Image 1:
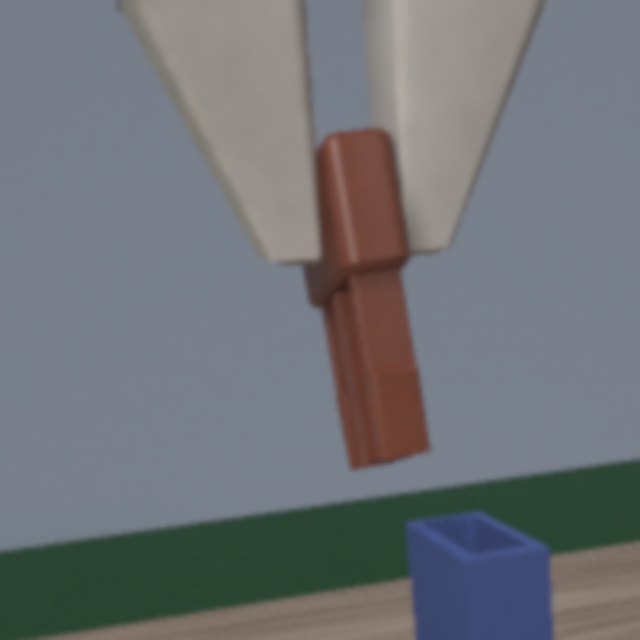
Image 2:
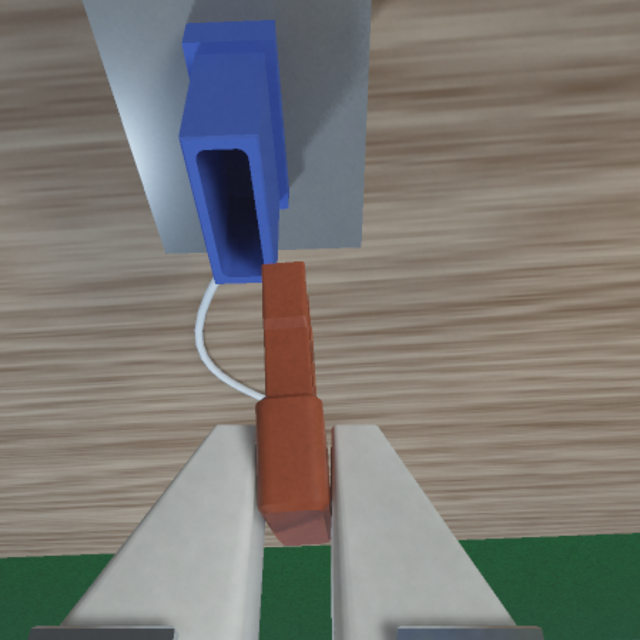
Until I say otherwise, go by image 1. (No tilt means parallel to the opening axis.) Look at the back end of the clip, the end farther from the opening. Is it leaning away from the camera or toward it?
Away
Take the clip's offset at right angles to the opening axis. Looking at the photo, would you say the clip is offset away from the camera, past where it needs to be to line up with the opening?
Yes
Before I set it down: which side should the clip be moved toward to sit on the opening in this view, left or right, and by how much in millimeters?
Right, 12.2 millimeters
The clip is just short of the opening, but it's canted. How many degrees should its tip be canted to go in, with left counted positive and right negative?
+5.1°
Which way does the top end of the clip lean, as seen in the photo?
Left
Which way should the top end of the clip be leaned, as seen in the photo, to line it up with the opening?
Right
